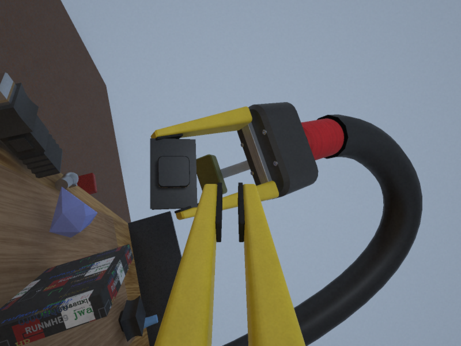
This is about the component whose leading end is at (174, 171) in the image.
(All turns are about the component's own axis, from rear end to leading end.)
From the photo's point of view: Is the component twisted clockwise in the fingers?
yes
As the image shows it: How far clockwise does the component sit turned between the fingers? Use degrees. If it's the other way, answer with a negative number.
+17
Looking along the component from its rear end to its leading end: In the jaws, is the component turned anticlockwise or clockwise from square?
anticlockwise
